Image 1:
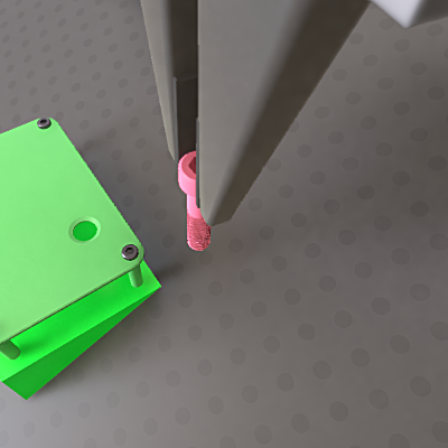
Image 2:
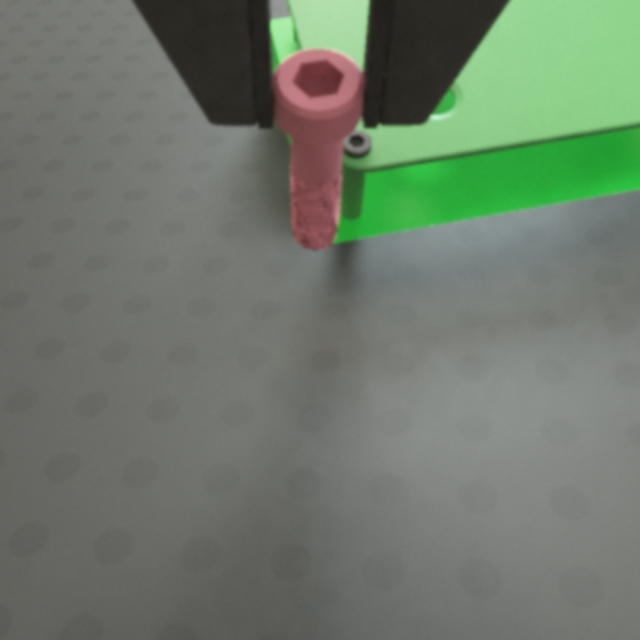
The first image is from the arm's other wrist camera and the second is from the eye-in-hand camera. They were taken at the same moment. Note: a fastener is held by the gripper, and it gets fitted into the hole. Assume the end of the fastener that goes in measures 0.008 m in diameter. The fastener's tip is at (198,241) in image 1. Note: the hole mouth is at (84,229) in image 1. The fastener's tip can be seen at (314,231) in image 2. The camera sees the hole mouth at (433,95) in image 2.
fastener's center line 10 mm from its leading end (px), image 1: (199,225)
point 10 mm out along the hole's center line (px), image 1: (78,214)
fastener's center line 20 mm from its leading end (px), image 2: (316,164)
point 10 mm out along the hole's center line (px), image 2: (440,62)
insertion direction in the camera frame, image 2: [0.00, 0.57, 0.82]
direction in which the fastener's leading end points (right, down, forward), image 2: [0.00, 0.57, 0.82]
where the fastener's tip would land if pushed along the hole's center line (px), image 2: (314,250)
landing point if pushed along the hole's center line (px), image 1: (198,251)
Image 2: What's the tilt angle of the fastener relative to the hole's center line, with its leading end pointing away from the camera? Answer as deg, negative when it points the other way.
0
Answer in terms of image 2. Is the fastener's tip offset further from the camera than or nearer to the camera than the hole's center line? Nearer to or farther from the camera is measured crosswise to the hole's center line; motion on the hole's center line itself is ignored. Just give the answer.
nearer
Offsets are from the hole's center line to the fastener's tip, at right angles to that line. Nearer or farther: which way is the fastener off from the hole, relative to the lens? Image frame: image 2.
Nearer
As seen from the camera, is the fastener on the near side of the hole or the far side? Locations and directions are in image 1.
near
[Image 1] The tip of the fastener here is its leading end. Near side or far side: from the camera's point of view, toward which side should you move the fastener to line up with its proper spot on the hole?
Far side
